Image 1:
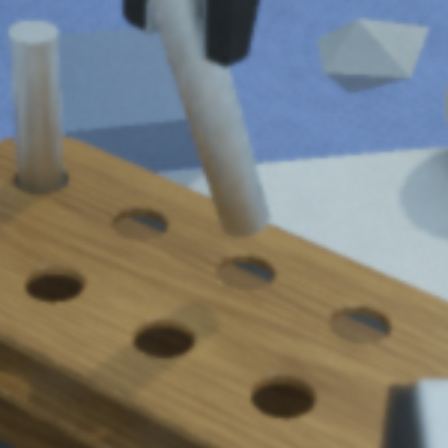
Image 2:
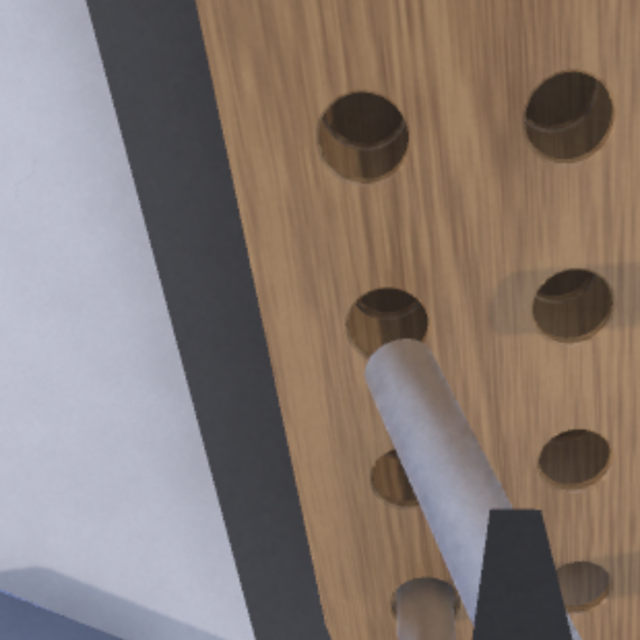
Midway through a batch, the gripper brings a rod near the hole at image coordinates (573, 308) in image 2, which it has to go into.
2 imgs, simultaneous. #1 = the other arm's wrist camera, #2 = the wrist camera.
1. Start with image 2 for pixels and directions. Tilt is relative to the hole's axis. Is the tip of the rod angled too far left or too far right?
Too far left
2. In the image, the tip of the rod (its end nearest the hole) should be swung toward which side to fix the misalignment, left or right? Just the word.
right
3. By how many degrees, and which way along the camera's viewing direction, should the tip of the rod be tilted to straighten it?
12° away from the camera
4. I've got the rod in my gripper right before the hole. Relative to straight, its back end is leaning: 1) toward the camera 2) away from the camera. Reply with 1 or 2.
2
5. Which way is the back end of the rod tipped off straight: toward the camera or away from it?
The back end is tipped away from the camera.
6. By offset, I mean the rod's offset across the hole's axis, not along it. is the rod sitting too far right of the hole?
no
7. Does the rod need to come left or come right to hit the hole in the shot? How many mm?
Right, 30 mm
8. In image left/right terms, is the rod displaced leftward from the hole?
Yes
